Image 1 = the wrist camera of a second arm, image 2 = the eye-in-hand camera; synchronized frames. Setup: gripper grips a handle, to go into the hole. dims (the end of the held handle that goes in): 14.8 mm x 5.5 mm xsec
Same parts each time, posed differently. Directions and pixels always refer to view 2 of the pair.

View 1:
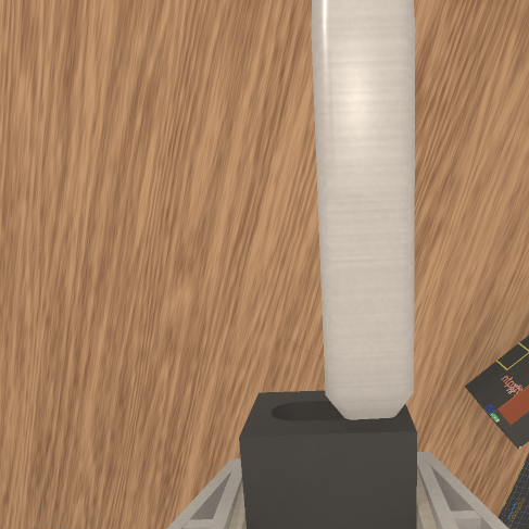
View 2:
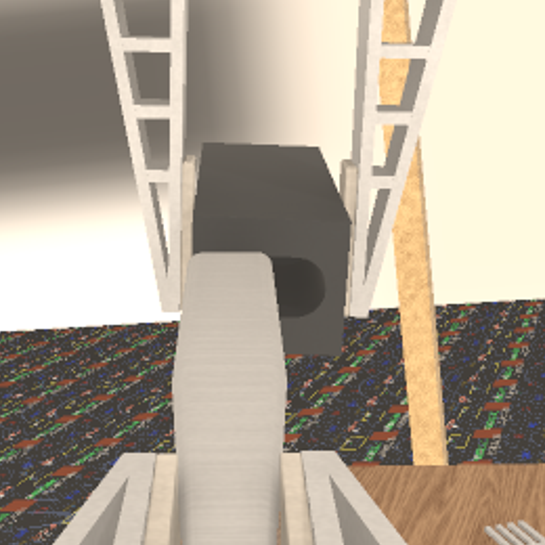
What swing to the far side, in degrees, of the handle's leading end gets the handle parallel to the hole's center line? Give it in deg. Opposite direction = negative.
0
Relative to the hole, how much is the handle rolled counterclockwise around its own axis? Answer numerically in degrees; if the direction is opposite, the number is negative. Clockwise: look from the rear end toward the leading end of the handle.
3
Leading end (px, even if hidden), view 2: (229, 261)
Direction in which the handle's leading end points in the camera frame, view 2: [0.01, -0.32, 0.95]

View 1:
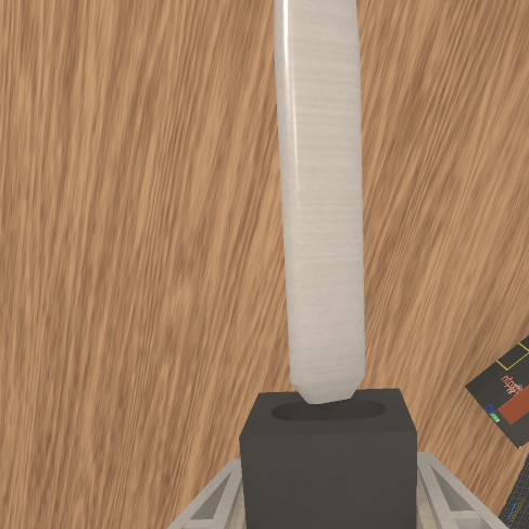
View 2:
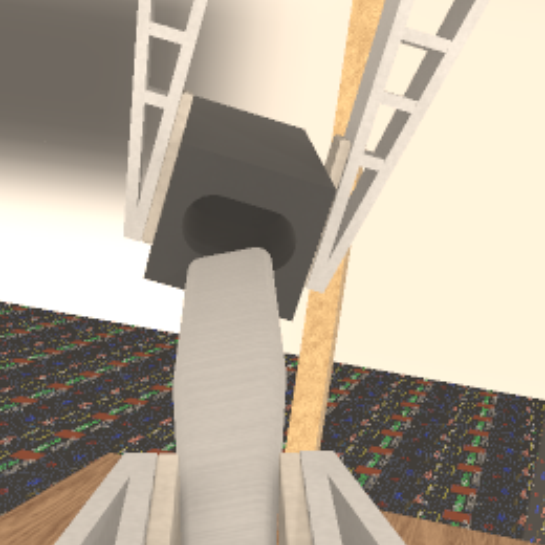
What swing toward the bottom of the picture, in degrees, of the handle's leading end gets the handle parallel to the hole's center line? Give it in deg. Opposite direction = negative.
1
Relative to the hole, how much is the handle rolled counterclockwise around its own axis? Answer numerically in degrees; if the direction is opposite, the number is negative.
29
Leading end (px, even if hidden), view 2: (229, 261)
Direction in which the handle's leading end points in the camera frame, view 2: [0.01, -0.32, 0.95]

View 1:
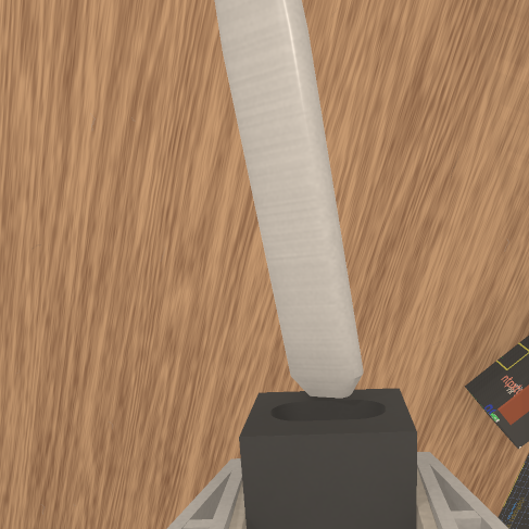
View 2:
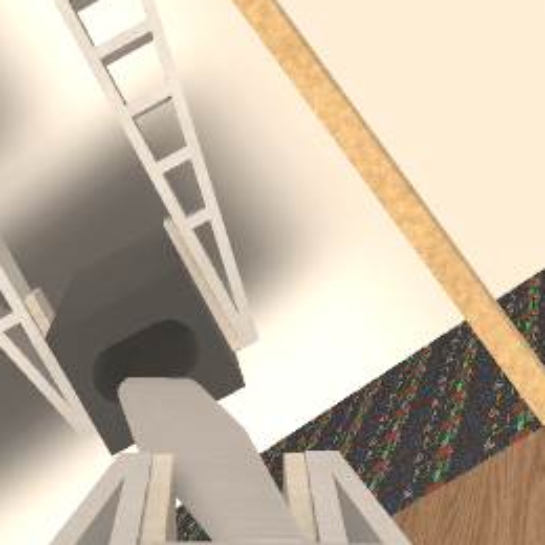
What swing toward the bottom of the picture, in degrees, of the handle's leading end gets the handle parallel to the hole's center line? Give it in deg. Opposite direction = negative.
-8
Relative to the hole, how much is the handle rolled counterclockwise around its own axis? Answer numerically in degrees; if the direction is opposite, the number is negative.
-31
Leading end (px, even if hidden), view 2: (158, 390)
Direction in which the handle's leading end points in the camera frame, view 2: [-0.13, -0.06, 0.99]

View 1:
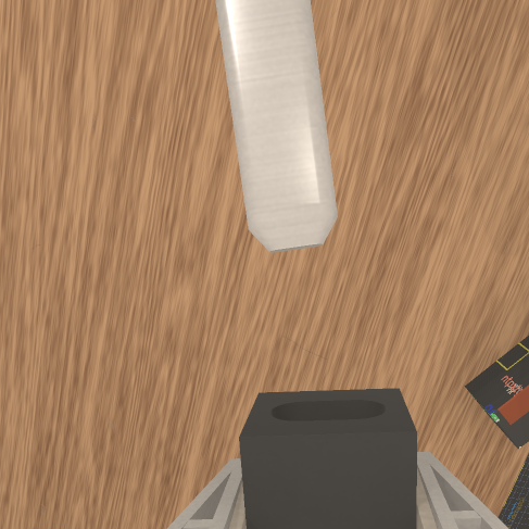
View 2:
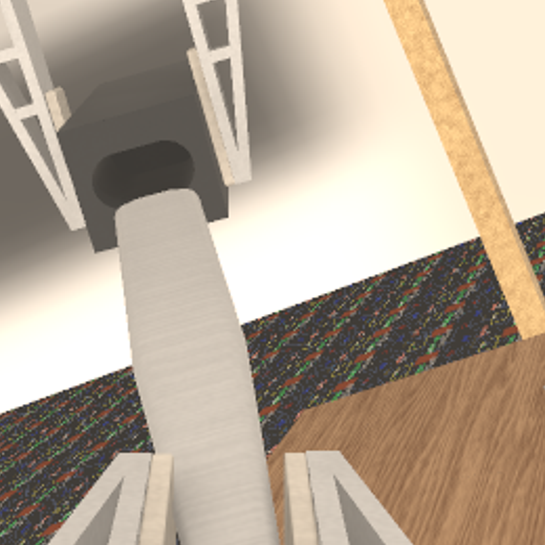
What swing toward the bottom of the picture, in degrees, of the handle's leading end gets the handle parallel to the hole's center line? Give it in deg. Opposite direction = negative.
7
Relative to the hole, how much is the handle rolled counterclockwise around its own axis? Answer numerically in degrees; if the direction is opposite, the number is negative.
-1
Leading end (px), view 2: (155, 203)
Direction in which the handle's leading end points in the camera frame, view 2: [-0.12, -0.44, 0.89]
